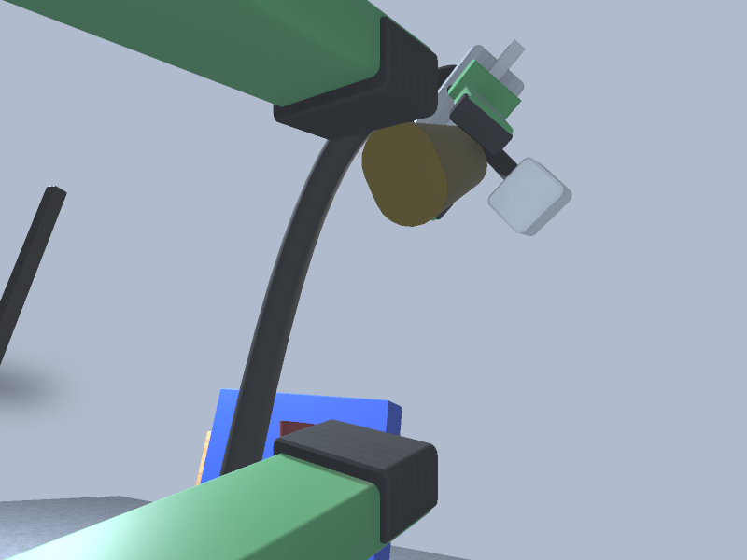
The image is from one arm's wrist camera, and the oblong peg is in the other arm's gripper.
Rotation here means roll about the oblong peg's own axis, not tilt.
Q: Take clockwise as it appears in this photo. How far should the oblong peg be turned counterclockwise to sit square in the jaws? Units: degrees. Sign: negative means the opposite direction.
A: +25
